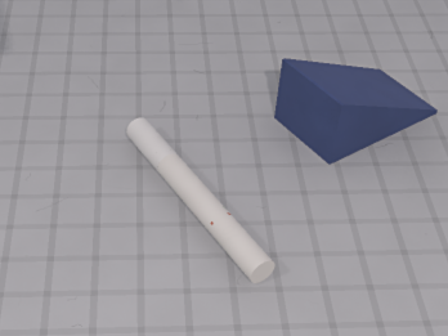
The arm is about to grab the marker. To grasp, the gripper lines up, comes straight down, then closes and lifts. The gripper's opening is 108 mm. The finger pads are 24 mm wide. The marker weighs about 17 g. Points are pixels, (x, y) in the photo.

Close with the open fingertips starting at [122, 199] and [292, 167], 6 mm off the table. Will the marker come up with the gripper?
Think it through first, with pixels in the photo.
Way in: clear.
The fingers overlap it by 11 mm from their tips.
Width at the pads: 18 mm
Once gripped, the pads press on it head-on.
Weight: about 17 g
Center of mass: [194, 193], 9 mm horizontally from the middle of where it's gripped
The pads can hold that.
Answer: Yes.
